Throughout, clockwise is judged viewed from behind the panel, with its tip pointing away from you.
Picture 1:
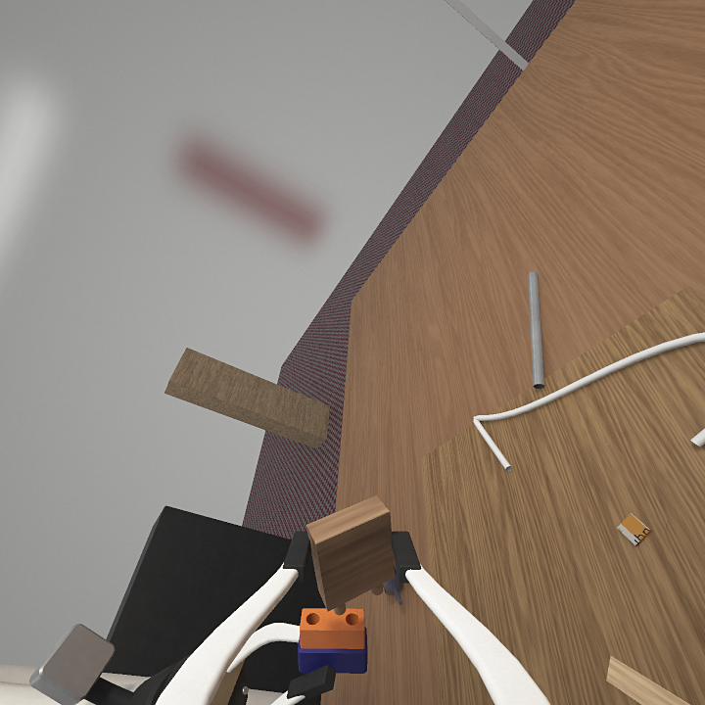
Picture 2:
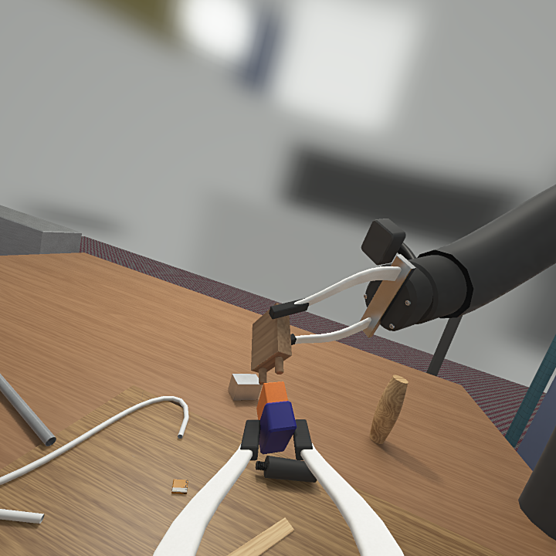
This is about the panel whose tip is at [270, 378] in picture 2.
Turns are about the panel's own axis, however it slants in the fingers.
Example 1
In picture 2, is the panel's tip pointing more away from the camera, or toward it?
toward
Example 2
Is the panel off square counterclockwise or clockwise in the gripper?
counterclockwise
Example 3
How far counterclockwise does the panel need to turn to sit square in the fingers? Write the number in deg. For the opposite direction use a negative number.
-25
